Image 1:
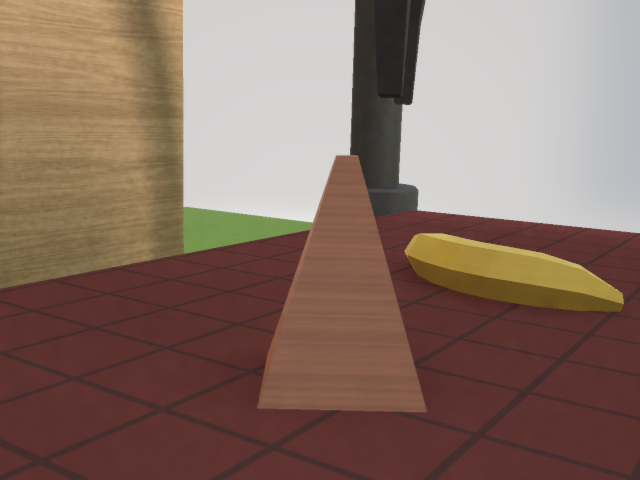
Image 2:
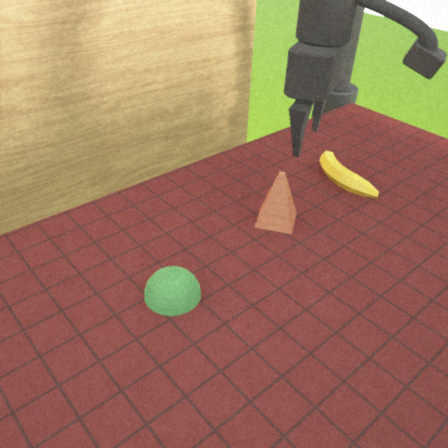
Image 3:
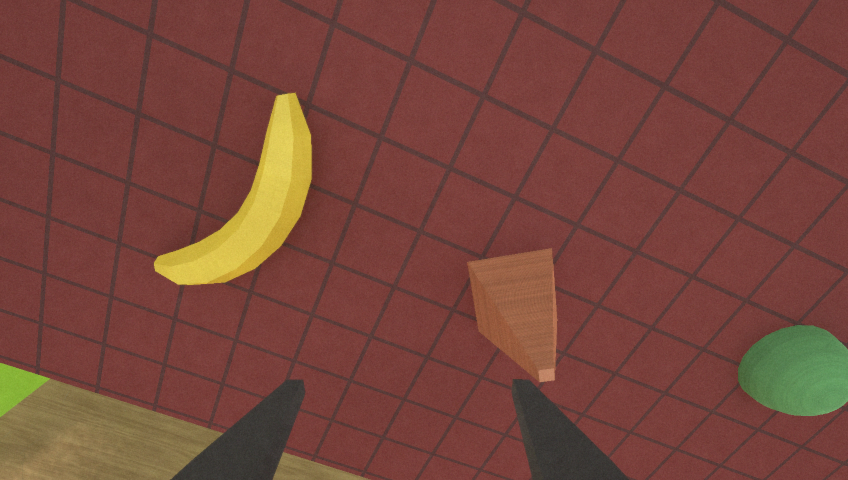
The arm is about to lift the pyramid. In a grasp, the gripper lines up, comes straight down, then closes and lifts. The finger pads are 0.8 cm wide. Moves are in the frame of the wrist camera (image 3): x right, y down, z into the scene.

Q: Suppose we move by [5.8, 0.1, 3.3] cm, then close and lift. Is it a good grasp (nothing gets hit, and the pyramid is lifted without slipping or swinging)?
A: Yes

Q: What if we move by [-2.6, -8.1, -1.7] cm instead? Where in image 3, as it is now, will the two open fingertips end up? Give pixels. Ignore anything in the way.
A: [213, 166] and [446, 163]

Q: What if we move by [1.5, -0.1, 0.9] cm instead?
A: [349, 374] and [545, 374]

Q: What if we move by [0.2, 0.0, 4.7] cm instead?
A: [338, 350] and [495, 350]

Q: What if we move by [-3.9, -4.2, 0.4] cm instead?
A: [207, 275] and [408, 274]

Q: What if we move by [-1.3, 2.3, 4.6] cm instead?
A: [307, 397] and [465, 397]

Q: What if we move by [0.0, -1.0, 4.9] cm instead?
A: [334, 330] and [489, 329]

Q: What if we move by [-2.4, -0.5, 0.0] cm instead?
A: [240, 371] and [447, 371]
